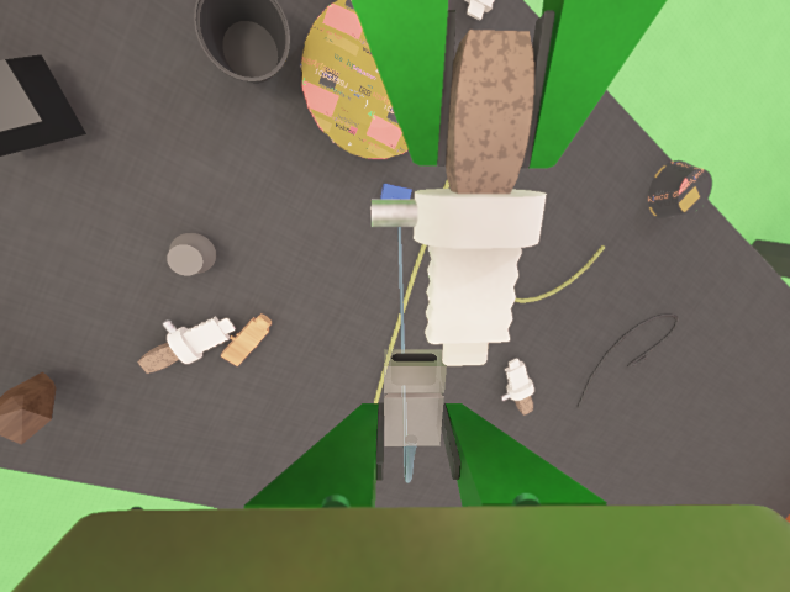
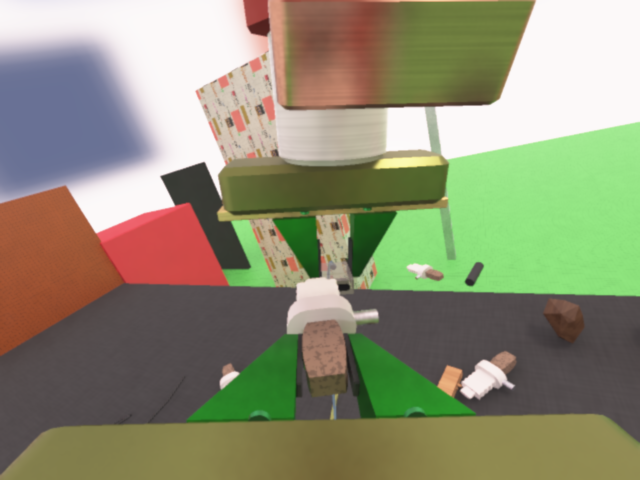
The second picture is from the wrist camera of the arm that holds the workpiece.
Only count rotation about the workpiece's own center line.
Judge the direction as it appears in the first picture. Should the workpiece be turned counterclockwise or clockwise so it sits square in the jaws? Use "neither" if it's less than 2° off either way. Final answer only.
Clockwise
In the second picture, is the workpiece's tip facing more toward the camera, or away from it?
Away
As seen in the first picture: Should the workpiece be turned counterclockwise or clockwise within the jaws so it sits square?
Clockwise
